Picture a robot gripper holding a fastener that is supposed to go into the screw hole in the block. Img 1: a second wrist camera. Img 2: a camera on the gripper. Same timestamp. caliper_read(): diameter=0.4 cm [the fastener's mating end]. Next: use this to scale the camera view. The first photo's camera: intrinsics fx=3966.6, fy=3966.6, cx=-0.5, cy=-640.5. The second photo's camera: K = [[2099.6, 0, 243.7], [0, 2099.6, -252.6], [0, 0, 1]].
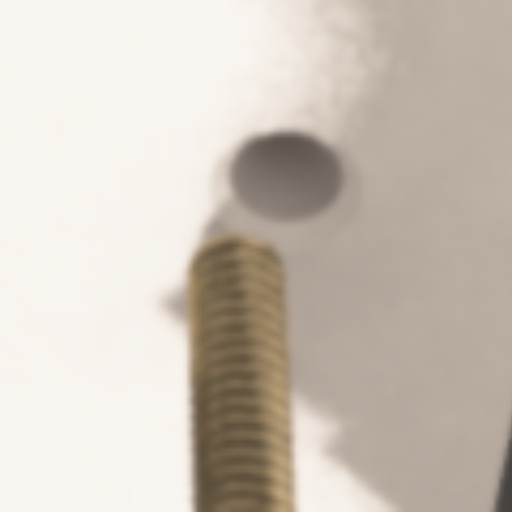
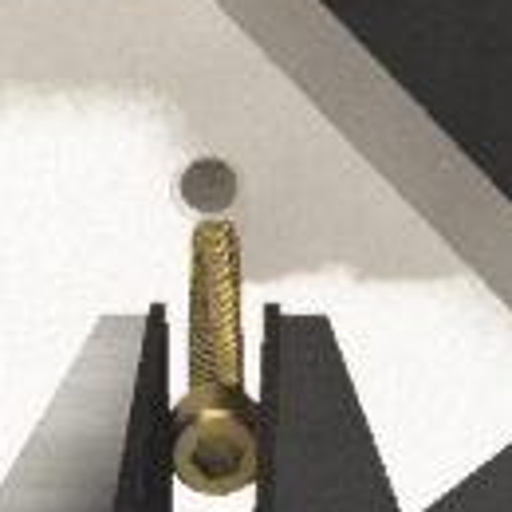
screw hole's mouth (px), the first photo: (286, 189)
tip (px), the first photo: (235, 267)
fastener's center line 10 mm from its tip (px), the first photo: (242, 453)
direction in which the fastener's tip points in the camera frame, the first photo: [0.03, -0.50, 0.87]
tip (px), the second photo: (214, 238)
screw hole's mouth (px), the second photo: (208, 190)
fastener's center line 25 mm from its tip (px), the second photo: (216, 417)
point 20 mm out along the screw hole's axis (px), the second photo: (194, 320)
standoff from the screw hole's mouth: 1.9 mm
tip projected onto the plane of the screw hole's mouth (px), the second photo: (215, 227)
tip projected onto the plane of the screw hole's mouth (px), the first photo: (235, 235)
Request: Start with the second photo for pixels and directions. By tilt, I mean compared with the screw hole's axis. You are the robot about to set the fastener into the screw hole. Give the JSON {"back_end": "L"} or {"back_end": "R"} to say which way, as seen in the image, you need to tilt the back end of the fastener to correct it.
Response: {"back_end": "L"}
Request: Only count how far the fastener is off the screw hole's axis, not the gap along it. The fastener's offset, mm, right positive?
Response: 0.8 mm
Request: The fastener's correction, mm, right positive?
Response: -0.8 mm
